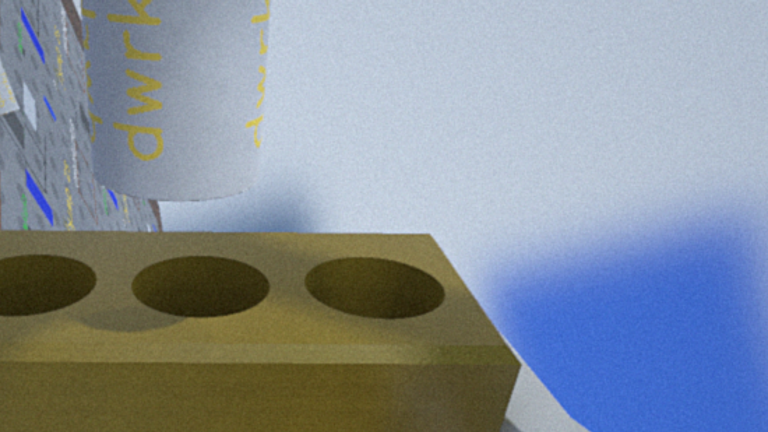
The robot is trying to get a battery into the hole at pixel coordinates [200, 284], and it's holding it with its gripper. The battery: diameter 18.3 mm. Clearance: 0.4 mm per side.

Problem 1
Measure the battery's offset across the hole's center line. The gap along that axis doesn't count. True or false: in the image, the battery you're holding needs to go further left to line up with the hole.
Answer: False

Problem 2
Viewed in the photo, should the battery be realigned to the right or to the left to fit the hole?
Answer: Right

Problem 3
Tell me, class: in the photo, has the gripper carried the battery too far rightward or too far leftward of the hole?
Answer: It has carried it too far leftward.

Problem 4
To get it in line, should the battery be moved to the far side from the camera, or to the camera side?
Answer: To the far side from the camera, 9.2 mm.

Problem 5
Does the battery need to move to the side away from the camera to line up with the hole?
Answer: Yes
